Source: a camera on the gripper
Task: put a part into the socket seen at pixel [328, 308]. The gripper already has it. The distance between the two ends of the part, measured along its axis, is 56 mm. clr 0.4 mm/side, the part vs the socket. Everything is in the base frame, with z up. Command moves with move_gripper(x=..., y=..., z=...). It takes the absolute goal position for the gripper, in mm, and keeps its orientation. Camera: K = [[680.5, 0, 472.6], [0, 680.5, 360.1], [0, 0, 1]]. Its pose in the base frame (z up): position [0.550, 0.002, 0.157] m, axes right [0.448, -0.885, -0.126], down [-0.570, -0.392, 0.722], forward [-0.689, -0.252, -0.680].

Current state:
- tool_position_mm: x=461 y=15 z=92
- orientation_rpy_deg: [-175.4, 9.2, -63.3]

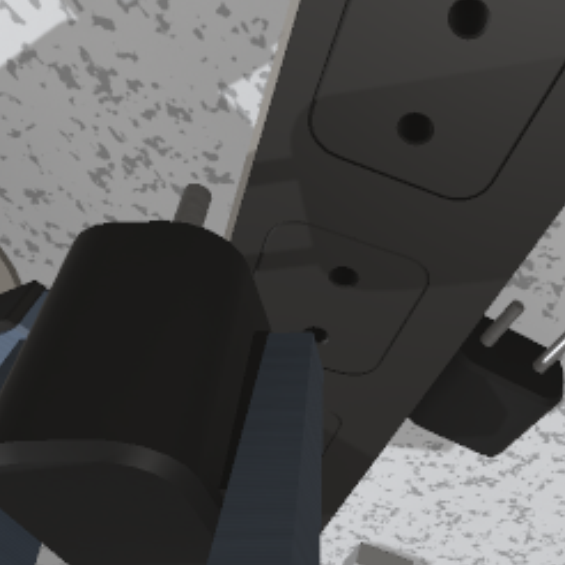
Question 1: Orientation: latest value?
[-175.4, 9.2, -63.3]
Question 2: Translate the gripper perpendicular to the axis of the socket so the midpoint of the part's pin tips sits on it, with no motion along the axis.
move_gripper(x=449, y=-9, z=88)
